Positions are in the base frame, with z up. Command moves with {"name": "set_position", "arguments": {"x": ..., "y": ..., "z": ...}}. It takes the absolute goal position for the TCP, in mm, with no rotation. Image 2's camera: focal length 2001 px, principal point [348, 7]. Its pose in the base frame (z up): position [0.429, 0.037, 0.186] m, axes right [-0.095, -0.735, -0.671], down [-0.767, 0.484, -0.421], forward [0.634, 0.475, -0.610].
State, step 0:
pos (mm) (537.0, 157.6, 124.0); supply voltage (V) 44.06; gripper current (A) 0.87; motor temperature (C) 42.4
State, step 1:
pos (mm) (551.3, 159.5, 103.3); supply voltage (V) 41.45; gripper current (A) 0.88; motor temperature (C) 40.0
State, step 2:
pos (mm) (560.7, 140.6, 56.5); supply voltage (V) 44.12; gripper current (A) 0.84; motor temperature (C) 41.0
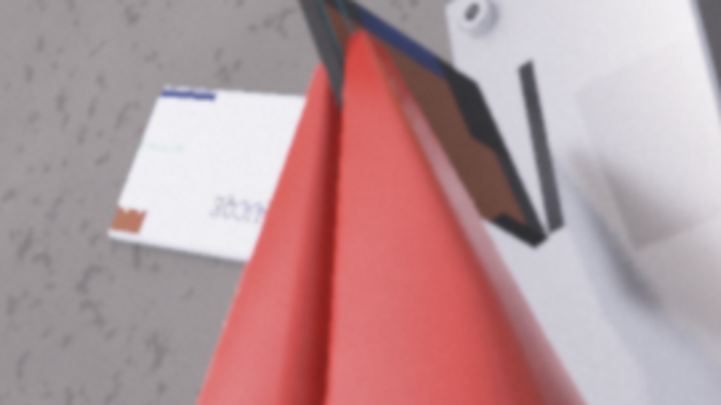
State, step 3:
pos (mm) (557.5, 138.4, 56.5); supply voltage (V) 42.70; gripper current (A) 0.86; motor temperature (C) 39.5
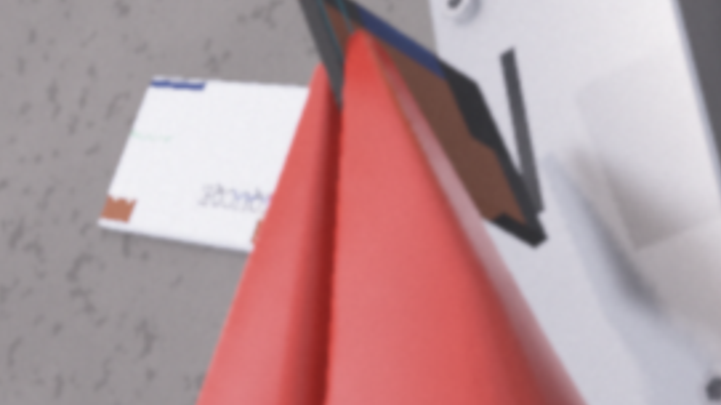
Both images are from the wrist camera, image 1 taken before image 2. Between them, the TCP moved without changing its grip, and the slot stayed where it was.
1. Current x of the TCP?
557.5
